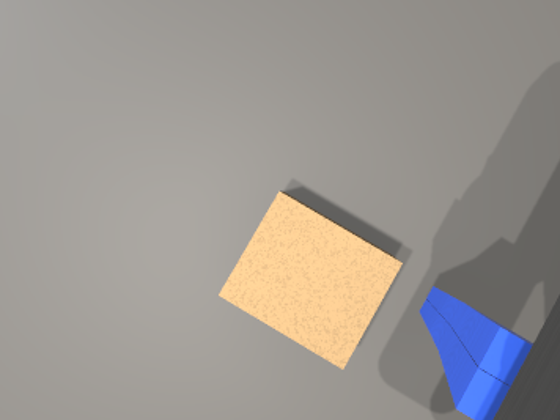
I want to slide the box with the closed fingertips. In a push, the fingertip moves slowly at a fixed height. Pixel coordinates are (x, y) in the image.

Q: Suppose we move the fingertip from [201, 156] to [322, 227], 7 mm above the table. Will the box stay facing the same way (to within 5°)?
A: No.
